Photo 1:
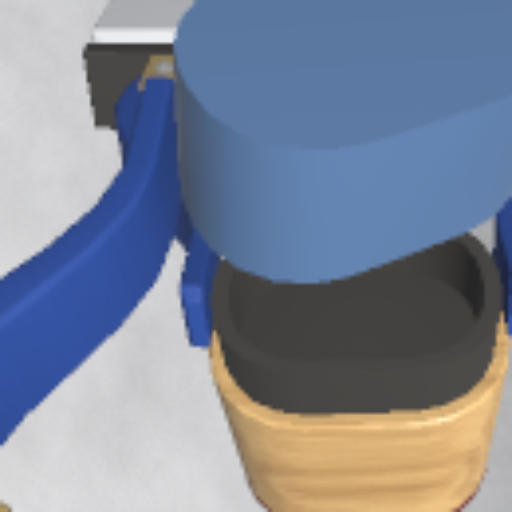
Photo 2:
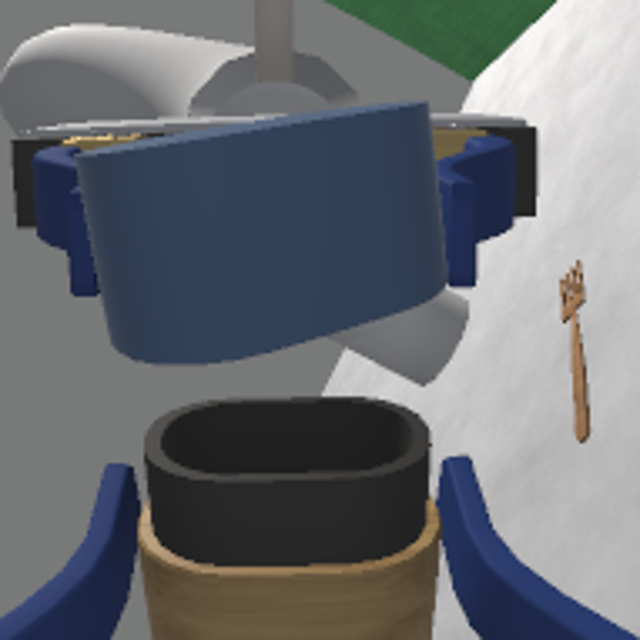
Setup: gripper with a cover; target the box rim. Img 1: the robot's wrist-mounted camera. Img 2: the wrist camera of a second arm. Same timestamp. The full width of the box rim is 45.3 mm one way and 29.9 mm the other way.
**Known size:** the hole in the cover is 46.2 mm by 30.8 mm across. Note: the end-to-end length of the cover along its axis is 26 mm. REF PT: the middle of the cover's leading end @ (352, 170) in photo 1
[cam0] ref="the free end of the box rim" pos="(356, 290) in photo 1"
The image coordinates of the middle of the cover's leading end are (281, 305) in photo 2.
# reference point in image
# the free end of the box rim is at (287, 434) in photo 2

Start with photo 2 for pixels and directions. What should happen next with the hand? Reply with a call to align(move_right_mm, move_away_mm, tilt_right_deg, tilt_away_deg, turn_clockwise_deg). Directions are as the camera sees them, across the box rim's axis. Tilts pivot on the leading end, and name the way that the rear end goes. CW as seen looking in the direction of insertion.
align(0.3, 5.5, 7, 0, 26)
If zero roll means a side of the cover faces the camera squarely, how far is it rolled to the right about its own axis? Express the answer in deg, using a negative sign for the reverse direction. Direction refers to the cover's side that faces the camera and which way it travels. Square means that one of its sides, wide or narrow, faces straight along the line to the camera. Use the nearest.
24
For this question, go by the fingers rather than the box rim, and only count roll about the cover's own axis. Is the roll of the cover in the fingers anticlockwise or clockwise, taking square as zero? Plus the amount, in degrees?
Anticlockwise, 26°
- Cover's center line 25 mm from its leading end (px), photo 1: (370, 39)
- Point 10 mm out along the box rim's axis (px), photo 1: (354, 254)
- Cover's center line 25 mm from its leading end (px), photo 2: (255, 130)
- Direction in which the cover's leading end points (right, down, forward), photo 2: [0.14, 0.97, 0.19]
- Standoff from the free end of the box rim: 23 mm
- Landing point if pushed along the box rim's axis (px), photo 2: (285, 450)
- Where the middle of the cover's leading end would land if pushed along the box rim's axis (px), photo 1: (357, 263)
